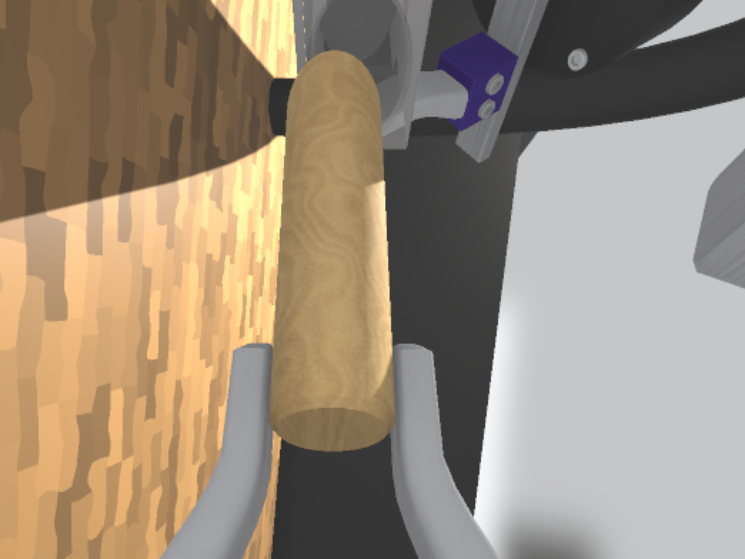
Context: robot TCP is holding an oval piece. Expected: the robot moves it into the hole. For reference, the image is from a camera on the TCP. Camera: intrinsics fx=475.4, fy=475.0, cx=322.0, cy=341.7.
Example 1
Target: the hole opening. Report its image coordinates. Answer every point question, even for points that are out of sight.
[358, 75]
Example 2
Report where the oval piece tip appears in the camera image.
[333, 121]
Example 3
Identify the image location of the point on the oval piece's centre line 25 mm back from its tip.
[333, 218]
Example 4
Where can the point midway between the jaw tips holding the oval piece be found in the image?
[332, 356]
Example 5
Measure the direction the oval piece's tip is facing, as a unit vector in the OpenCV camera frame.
[0.01, -0.92, 0.39]
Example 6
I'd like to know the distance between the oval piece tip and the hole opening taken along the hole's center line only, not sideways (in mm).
8.0
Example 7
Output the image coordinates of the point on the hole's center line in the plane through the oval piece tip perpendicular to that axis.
[359, 101]
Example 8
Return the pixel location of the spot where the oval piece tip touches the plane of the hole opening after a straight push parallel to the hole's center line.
[334, 95]
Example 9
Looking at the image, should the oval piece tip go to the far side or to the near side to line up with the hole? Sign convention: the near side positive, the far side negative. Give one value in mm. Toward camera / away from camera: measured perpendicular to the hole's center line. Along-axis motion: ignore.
4.3
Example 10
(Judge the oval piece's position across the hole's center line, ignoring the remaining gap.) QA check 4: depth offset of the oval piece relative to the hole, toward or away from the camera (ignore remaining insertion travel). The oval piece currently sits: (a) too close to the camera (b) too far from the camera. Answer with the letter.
b
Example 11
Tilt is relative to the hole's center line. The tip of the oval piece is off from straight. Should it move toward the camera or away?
away
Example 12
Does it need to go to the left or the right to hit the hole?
right
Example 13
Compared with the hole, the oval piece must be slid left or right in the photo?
Right
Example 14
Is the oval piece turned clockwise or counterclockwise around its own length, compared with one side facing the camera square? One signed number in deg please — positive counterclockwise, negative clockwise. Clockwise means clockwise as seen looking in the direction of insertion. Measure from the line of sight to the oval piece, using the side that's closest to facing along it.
0
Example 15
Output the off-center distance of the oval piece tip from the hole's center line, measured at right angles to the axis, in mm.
6.8
